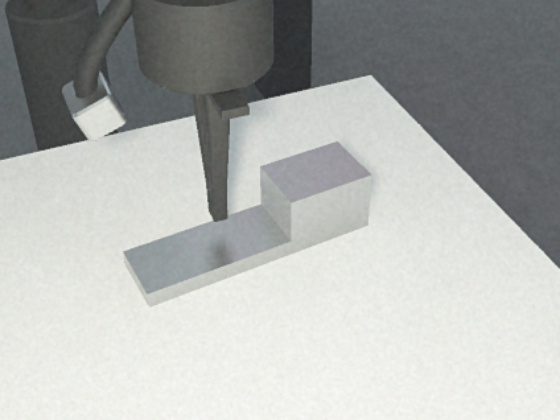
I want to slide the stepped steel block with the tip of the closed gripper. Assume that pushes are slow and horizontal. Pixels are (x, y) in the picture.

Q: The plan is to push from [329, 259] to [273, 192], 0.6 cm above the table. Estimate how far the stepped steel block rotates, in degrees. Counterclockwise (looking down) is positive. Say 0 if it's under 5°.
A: 38
